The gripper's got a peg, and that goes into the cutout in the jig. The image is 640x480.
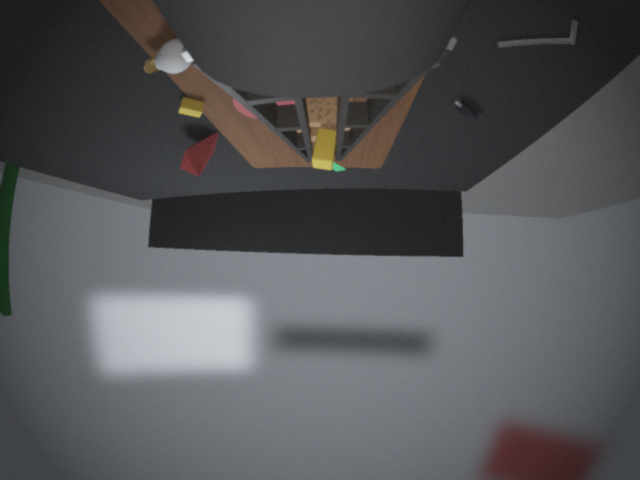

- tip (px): (327, 134)
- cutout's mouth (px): (320, 131)
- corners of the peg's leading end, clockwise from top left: (319, 128), (336, 130), (336, 139), (319, 137)
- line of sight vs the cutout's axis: 62 degrees
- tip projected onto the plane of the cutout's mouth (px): (328, 130)
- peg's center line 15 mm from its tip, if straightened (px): (327, 151)
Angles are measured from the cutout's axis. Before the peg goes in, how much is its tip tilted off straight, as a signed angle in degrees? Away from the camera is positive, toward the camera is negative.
+7°
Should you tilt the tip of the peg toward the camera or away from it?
toward
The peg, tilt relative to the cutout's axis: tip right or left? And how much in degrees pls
8 degrees right
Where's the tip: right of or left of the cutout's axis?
right
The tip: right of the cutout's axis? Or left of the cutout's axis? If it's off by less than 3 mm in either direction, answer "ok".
right
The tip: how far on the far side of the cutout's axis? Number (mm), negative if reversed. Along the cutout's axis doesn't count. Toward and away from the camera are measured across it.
-3
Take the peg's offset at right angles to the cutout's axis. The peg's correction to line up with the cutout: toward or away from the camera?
Away
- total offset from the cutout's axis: 7 mm
